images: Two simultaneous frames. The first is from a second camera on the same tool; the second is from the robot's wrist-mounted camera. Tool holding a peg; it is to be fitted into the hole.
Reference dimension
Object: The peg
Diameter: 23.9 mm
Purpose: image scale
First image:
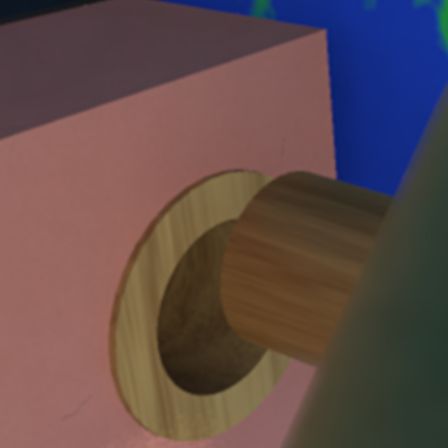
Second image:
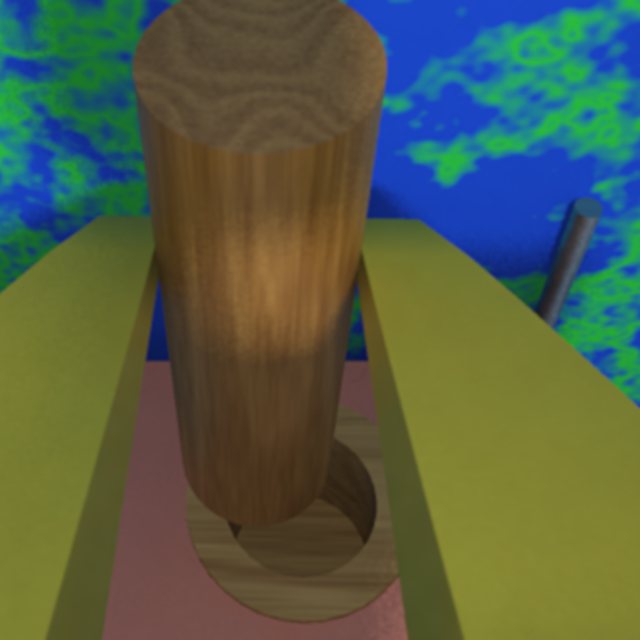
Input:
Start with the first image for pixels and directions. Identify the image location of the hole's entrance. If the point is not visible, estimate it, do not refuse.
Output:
(227, 307)

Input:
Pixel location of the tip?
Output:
(285, 258)

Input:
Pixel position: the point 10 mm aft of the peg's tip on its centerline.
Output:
(345, 278)

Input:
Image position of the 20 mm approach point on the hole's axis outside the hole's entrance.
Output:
(348, 345)

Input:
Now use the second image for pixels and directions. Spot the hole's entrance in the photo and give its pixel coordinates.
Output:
(300, 499)

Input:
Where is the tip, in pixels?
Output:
(255, 452)

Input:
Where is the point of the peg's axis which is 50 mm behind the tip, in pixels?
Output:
(257, 274)

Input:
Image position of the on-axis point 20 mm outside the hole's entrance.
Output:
(300, 443)

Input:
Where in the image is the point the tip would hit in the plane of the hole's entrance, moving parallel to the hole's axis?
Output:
(257, 470)

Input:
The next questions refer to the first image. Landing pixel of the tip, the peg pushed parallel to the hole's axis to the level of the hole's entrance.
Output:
(246, 246)

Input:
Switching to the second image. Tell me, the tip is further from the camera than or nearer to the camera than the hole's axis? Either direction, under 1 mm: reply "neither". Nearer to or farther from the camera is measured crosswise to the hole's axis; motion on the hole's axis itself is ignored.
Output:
Further

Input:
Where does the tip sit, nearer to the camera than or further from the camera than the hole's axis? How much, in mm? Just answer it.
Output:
Further, 4.9 mm

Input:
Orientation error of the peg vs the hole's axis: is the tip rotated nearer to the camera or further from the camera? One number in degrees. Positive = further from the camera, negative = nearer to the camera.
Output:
+1
